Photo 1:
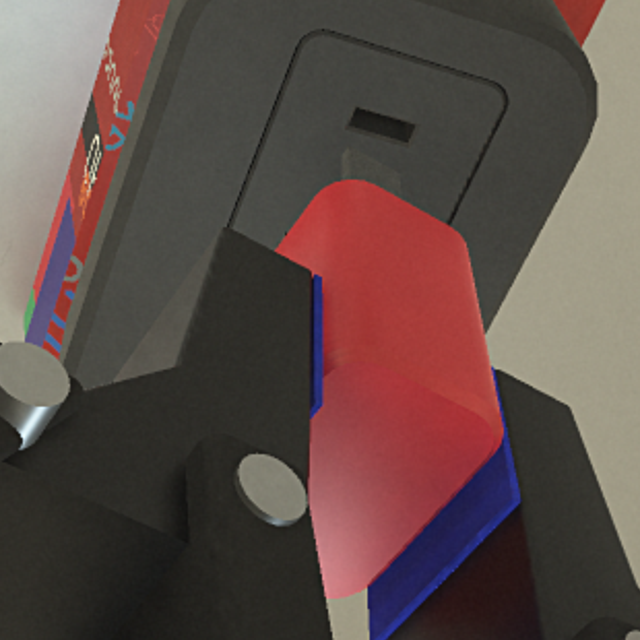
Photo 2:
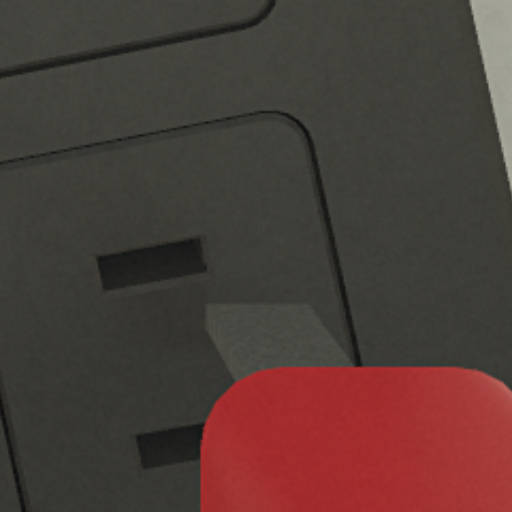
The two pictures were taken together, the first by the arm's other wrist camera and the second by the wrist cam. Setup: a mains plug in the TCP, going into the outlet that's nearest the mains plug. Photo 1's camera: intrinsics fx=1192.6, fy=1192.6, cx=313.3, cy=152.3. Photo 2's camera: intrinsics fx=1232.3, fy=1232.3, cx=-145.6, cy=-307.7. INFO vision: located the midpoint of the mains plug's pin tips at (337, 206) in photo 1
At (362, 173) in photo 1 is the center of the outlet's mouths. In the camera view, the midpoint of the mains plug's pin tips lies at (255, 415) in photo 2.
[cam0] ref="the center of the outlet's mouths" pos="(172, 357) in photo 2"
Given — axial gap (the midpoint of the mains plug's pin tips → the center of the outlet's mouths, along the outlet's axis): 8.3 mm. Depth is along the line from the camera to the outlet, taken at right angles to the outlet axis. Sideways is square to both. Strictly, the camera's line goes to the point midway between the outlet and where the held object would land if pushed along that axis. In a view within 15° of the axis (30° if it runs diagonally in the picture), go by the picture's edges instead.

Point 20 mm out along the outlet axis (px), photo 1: (380, 275)
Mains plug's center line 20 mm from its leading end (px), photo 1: (340, 318)
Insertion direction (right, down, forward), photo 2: [0.06, -0.02, 1.00]
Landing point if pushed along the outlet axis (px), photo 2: (223, 343)
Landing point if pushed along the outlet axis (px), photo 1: (331, 167)

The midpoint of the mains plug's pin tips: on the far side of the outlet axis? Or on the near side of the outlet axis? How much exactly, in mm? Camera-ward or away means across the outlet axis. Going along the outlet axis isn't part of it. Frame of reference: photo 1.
1.4 mm to the near side

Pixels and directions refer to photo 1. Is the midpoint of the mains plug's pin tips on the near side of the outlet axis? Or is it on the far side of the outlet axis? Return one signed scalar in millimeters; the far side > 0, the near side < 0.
-1.4

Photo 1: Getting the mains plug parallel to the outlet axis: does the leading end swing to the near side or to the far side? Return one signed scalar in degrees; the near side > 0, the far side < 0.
1

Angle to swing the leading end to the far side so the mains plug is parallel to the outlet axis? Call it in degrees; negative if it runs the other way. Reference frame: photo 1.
-1

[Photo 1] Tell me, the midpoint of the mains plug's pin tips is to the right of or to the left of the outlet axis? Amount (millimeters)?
3.3 mm left

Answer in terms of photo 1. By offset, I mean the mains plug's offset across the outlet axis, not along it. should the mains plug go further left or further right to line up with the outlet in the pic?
further right

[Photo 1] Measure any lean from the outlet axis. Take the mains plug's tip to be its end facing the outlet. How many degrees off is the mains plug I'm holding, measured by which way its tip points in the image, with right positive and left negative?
3°

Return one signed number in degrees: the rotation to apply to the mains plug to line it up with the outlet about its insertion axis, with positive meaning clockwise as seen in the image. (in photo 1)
-12

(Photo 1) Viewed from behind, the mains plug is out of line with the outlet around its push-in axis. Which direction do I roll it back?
Counterclockwise

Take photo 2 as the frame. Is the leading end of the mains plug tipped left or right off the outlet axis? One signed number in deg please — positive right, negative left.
-3
